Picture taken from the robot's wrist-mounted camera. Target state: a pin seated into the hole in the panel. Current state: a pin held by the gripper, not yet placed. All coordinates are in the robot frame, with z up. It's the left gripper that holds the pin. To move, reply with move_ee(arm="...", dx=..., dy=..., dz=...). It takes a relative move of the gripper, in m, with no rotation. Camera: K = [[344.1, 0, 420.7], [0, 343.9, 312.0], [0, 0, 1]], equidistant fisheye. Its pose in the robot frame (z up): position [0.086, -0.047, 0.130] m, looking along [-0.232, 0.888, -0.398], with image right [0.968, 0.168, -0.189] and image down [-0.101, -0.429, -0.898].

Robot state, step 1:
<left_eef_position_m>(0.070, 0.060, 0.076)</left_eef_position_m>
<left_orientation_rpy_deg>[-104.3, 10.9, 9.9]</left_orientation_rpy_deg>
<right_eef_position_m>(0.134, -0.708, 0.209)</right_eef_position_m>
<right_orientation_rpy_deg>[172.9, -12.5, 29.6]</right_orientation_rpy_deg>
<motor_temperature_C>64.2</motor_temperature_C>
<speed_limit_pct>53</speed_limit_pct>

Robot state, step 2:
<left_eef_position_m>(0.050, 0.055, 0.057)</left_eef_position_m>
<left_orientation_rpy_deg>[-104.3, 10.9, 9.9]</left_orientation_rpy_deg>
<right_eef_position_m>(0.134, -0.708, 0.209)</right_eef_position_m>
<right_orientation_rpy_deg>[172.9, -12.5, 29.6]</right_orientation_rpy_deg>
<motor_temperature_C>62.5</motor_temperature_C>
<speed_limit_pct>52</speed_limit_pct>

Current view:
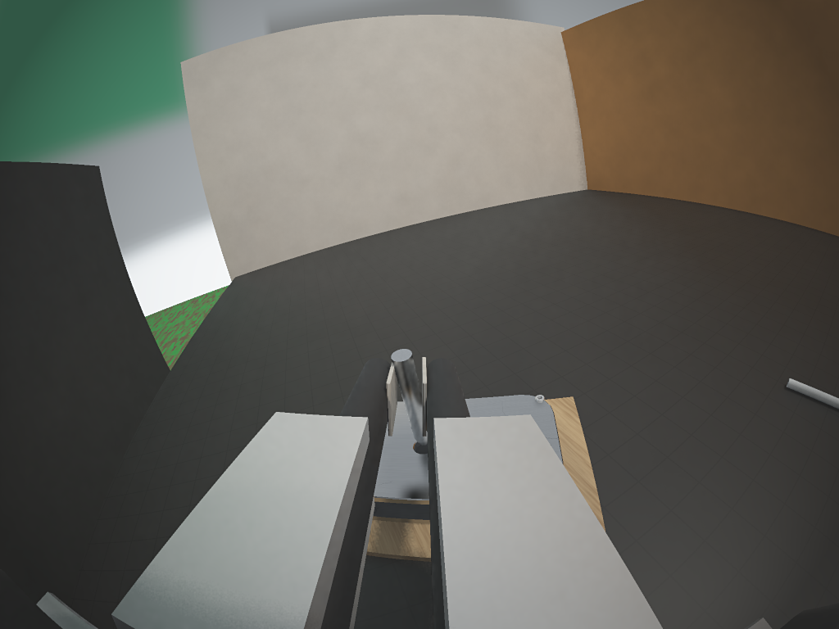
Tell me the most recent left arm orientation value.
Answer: [-104.3, 10.9, 9.9]
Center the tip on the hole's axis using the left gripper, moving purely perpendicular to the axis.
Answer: move_ee(arm="left", dx=0.000, dy=0.000, dz=0.000)
